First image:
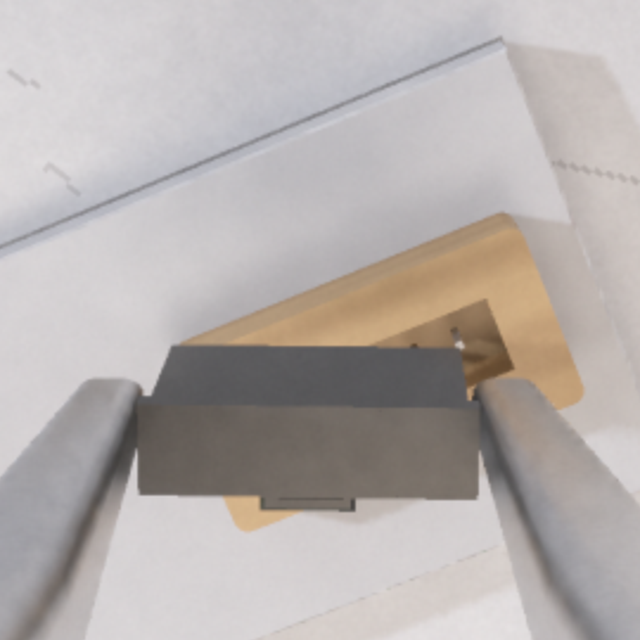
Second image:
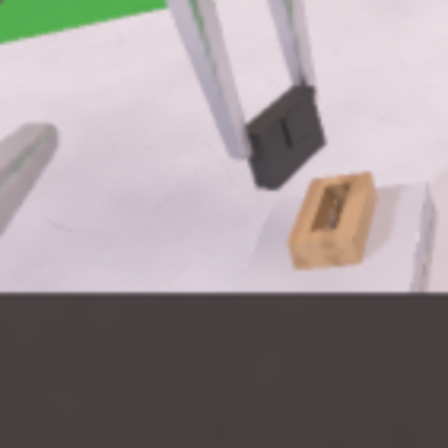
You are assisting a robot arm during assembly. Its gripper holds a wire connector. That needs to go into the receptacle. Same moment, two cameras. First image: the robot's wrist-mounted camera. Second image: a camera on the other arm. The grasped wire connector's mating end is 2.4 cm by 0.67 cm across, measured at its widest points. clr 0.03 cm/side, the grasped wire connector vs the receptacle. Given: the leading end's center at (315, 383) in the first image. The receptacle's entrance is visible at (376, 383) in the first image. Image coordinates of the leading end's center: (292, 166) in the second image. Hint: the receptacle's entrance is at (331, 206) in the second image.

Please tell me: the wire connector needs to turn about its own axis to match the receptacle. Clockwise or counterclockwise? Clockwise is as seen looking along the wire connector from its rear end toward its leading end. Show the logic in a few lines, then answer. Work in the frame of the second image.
Across its leading end, its midline runs from (282, 165) to (303, 167)
Matched to the receptacle, that would run from (280, 167) to (305, 164)
So it's rolled about 23° clockwise
Answer: Counterclockwise
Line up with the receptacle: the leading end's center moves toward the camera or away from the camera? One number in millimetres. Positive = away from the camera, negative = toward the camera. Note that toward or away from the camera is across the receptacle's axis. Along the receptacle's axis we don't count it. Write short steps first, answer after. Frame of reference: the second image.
The second image: leading end at (292, 166), receptacle at (331, 206)
The first image: leading end at (315, 383), receptacle at (376, 383)
Let g be the gap along the axis, d the offset away from the second image's camera, and s the offset to the right in the second image
s ≈ -7.1 mm
In the second image it looks 12.4 mm out along the axis: 0.89 g + 0.46 d + 0.01 s = 12.4
In the first image it looks -5.1 mm across the axis (right is positive): 0.85 d + 0.53 s = -5.1
Solving: g = 14.8 mm, d = -1.6 mm
Answer: +1.6
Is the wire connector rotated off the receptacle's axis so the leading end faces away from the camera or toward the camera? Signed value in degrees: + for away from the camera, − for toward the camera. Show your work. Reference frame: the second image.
Leading end at (292, 166)
10 mm back along its center line: (283, 132)
If it were straight, that would be at (283, 132)
The difference has a component of 0.7 px toward the camera
At about 1.5 px/mm, that's 0.7 / 1.5 = 0.5 mm
Its rear end leans asin(0.5 / 10) = 3° that way, so its leading end points away from the camera
Answer: +3
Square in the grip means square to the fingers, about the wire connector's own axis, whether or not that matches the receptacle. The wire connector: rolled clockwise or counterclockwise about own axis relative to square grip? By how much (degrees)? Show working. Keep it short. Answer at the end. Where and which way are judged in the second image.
Across its leading end, its midline runs from (282, 165) to (303, 167)
Square in the fingers, that would run from (282, 165) to (303, 167)
So it's rolled about 0°
Answer: 0 deg
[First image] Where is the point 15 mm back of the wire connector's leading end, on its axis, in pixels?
(308, 443)
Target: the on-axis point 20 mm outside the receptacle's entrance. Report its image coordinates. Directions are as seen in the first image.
(386, 453)
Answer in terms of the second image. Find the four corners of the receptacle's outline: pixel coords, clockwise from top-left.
(325, 185), (351, 182), (337, 228), (309, 231)
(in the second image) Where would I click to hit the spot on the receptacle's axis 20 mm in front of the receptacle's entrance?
(313, 139)
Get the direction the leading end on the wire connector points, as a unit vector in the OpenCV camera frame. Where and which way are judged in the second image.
[0.25, 0.89, 0.37]
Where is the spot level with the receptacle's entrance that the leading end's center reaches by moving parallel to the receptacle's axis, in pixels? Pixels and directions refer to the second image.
(306, 215)
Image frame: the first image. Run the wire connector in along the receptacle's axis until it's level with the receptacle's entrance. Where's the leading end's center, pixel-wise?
(314, 337)
